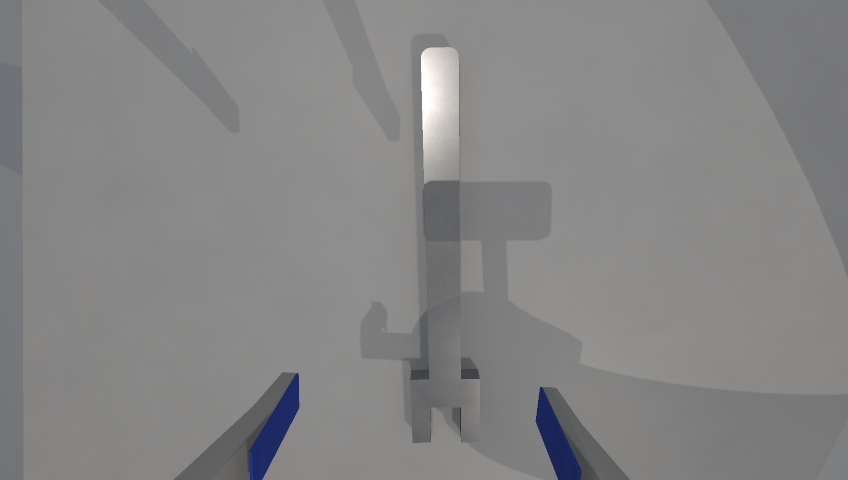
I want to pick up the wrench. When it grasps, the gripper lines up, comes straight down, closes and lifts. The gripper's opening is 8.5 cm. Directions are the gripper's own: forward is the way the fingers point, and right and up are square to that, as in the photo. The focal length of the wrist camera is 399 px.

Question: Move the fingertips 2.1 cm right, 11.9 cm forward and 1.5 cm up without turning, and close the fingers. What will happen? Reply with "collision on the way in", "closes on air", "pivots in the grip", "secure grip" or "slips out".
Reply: secure grip

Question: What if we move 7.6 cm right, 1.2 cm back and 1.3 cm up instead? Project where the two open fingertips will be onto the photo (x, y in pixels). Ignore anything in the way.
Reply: [525, 388] and [792, 403]

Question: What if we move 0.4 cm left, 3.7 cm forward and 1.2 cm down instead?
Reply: [317, 365] and [504, 376]
